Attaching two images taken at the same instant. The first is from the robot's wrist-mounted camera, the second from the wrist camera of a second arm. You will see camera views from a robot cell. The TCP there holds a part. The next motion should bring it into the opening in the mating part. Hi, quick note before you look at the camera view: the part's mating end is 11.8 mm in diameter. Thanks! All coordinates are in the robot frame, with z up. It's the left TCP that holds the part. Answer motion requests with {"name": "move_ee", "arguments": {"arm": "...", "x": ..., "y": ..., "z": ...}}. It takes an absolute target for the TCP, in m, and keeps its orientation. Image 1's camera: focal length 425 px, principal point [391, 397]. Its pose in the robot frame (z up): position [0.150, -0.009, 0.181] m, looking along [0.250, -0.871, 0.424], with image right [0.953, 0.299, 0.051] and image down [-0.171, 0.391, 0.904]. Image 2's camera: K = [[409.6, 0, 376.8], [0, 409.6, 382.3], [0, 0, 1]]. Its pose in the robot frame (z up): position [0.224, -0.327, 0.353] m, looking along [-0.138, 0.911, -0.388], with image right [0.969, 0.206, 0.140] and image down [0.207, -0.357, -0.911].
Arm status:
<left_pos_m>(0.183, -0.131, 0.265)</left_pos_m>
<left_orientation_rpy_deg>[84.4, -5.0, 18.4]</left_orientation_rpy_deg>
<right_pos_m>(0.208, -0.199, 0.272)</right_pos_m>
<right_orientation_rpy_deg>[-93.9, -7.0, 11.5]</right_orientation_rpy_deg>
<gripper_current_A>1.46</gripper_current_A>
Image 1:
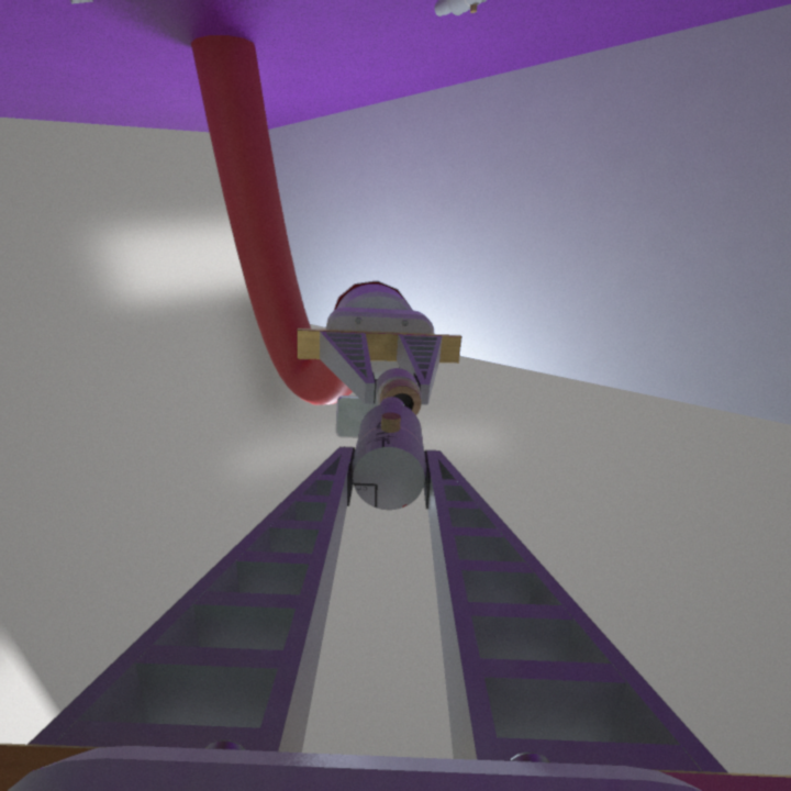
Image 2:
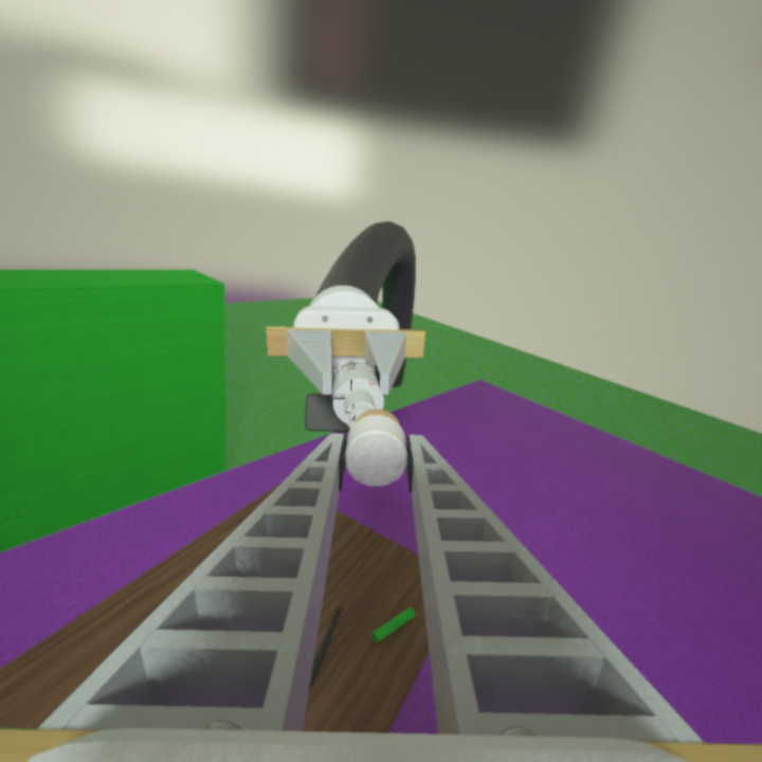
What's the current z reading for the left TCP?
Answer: 0.265 m
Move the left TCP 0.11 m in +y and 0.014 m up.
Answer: {"name": "move_ee", "arguments": {"arm": "left", "x": 0.183, "y": -0.021, "z": 0.279}}
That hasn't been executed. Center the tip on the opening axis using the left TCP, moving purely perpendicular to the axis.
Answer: {"name": "move_ee", "arguments": {"arm": "left", "x": 0.188, "y": -0.130, "z": 0.267}}
